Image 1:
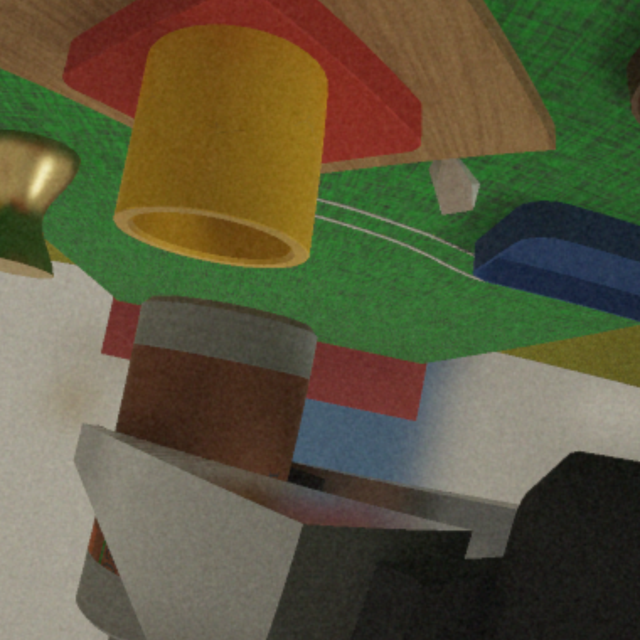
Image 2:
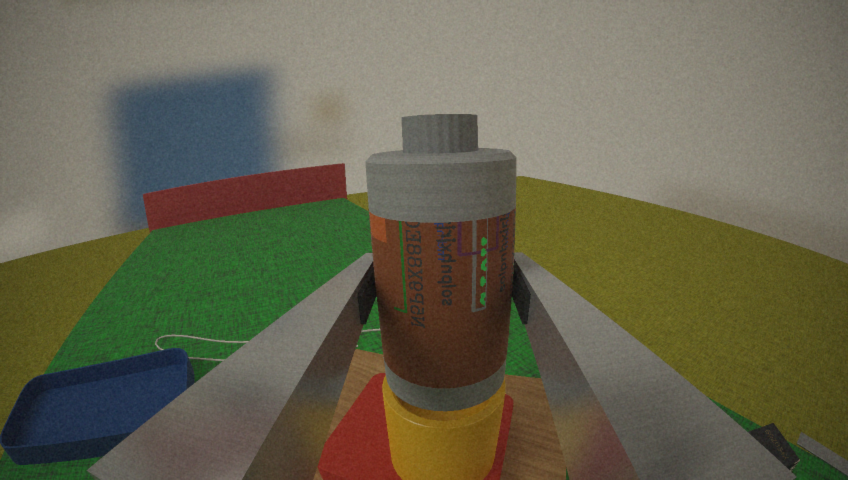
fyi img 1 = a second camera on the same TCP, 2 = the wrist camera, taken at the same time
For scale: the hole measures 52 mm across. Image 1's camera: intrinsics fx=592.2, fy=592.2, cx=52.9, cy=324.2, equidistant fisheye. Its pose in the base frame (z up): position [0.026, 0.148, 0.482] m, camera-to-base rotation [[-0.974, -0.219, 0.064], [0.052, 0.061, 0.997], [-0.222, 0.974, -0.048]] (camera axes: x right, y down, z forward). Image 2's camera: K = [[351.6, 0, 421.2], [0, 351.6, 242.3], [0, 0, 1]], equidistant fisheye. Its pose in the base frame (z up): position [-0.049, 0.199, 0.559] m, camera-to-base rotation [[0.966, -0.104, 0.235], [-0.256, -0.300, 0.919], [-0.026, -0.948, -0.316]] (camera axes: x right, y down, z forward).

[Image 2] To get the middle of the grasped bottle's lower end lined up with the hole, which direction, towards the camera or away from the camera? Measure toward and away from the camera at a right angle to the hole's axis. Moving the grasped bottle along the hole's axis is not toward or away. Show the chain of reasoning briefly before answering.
Image 2: leading end at (445, 373), hole at (444, 382)
Image 1: leading end at (230, 314), hole at (210, 240)
Let g be the gap along the axis, d the offset away from image 2's camera, and s the offset to the right in image 2
s ≈ 0.5 mm
In image 2 it looks 4.2 mm out along the axis: 0.75 g + 0.66 d = 4.2
In image 1 it looks 19.2 mm out along the axis: 0.97 g + 0.21 d - 0.11 s = 19.2
Solving: g = 24.5 mm, d = -21.5 mm
Answer: away

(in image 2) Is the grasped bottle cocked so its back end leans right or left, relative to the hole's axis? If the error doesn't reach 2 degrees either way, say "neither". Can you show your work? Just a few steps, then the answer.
Leading end at (445, 373)
50 mm back along its center line: (443, 266)
If it were straight, that would be at (446, 266)
The difference has a component of 2.2 px left
At about 2.73 px/mm, that's 2.2 / 2.73 = 0.8 mm
Its back end leans asin(0.8 / 50) = 1° that way, so its leading end points right
Answer: neither
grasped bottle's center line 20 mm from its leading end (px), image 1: (216, 384)
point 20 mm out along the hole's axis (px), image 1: (198, 301)
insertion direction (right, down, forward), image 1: [0.22, -0.97, 0.05]
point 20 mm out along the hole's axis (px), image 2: (444, 352)
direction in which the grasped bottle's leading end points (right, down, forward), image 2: [0.04, 0.95, 0.31]
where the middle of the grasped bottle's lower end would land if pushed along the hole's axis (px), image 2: (444, 411)
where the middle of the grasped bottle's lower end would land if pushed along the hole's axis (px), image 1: (245, 231)

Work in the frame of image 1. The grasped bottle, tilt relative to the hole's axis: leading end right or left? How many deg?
1 degree left
